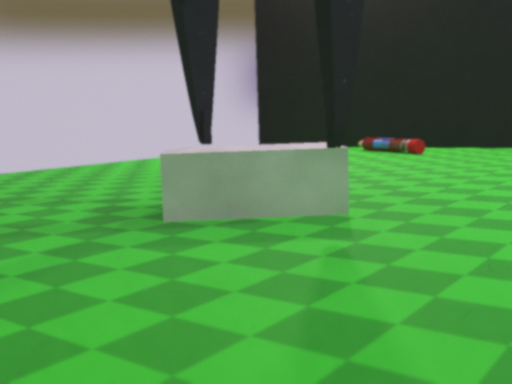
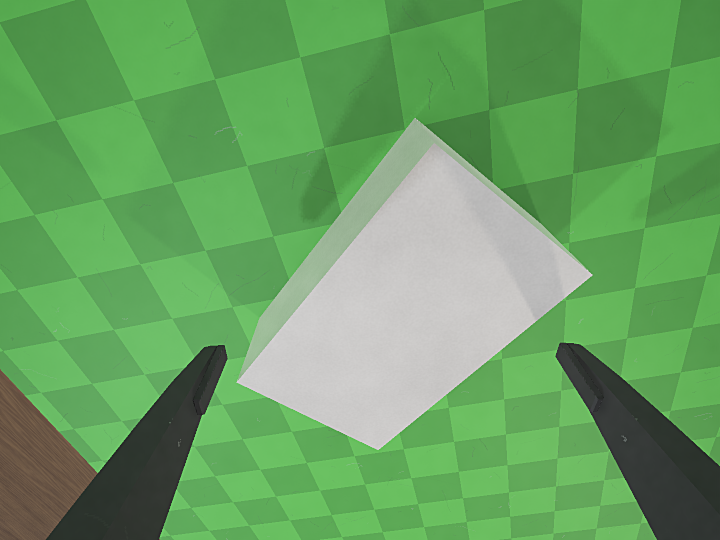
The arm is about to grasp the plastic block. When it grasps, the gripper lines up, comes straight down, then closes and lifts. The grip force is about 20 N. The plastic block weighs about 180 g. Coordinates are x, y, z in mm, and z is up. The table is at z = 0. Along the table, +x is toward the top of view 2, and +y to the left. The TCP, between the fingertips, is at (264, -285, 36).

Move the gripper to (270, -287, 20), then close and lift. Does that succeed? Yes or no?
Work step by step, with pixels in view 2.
Open fingertips: (243, 306) and (545, 304)
Their height above the table: 20 mm
Way in: clear.
The fingers overlap it by 15 mm from their tips.
Width at the pads: 79 mm
Once gripped, the pads press on it about 30° from head-on.
Weight: about 180 g
Center of mass: (394, 300), 1 mm horizontally from the middle of where it's gripped
The pads can hold that.
Answer: Yes

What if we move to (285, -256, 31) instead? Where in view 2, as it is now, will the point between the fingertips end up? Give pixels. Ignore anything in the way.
(297, 285)

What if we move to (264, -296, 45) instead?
(432, 370)

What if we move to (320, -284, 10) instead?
(389, 146)

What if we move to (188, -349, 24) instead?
(530, 461)

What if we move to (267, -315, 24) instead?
(480, 318)
